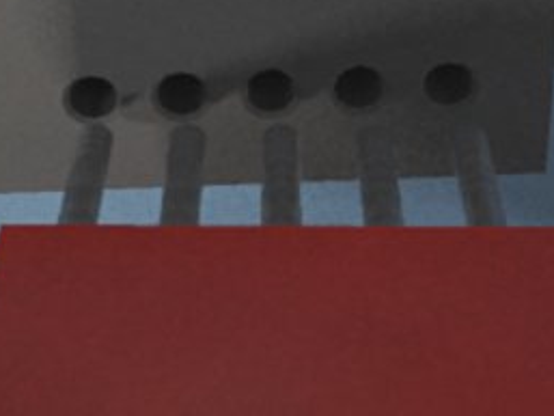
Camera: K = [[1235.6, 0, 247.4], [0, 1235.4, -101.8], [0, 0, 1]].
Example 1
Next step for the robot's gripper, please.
Swing the grasped pin connector's back end 2° to the right, pivoting on its leading end. Move the grasped pin connector 0.1 cm to the left and 0.1 cm toward the viewer. Then push it straight in.
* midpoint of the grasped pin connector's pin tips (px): [281, 138]
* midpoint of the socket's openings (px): [271, 93]
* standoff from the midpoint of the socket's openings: 0.5 cm
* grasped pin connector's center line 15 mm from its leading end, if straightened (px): [289, 260]
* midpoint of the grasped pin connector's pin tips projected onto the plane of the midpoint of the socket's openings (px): [278, 101]
